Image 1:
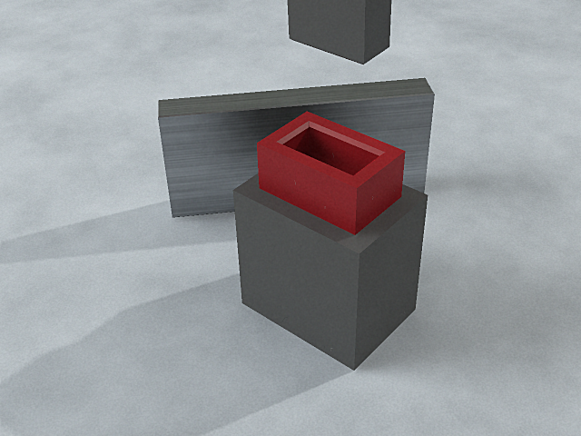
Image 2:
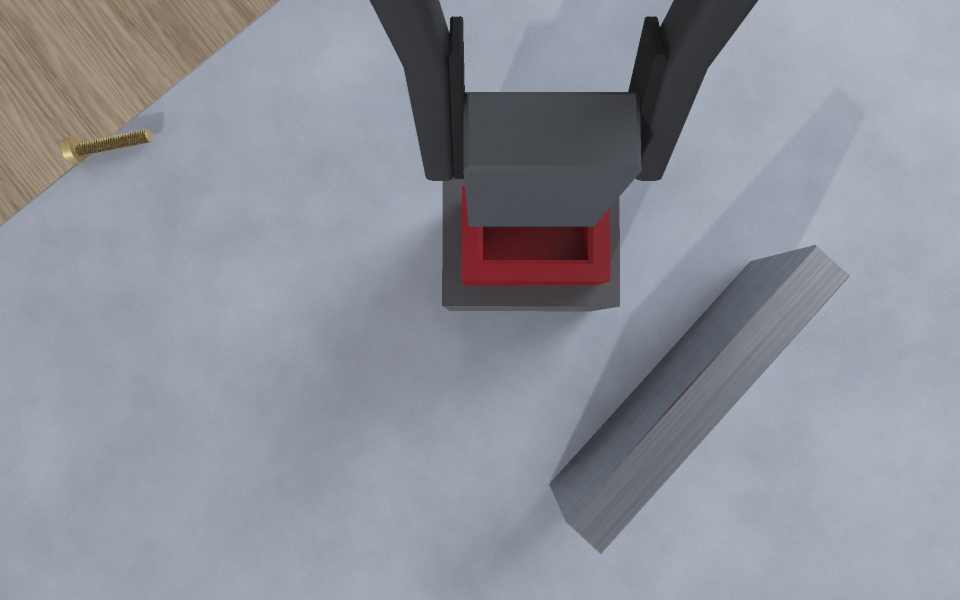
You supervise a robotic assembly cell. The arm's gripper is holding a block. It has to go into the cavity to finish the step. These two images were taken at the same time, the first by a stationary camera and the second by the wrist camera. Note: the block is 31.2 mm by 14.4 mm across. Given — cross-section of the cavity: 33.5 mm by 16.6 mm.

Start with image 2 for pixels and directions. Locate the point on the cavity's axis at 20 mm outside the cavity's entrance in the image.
[541, 223]
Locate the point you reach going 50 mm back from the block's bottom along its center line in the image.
[550, 135]
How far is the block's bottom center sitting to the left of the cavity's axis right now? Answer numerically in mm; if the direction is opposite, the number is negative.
+4.9
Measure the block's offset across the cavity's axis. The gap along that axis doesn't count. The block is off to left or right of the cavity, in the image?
Left
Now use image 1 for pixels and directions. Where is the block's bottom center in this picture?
[338, 44]
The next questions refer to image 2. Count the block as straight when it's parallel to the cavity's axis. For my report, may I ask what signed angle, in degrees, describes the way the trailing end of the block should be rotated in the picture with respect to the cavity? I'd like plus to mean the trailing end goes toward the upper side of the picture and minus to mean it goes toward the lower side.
-2°
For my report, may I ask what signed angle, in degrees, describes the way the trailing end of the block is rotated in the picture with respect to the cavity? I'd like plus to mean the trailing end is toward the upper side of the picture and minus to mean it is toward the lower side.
+2°
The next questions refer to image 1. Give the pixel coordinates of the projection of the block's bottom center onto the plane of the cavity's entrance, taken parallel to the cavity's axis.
[336, 154]
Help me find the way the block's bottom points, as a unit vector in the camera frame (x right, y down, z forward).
[0.05, 0.77, 0.64]
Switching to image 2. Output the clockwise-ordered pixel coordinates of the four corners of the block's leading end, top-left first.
[472, 174], [588, 174], [589, 223], [472, 223]
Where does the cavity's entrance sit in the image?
[536, 233]
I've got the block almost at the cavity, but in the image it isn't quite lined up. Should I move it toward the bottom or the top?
bottom
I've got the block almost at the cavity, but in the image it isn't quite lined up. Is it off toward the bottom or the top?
top
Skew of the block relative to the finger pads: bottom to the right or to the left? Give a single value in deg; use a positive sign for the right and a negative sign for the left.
0
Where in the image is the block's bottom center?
[530, 199]
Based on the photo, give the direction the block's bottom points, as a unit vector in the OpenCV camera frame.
[0.00, 0.08, 1.00]
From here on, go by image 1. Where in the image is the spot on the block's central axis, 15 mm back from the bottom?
[338, 2]
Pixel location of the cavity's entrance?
[330, 146]
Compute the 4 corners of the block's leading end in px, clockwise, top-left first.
[292, 40], [315, 26], [385, 49], [363, 64]
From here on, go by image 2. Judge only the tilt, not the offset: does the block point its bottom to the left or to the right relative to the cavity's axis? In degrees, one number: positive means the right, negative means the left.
0
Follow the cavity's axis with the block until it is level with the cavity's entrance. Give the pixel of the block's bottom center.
[520, 225]
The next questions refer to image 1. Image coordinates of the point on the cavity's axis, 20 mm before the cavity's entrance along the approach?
[330, 99]
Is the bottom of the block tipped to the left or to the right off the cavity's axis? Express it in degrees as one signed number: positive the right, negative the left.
+1
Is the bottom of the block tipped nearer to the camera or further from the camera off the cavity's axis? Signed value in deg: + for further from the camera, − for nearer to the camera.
+2
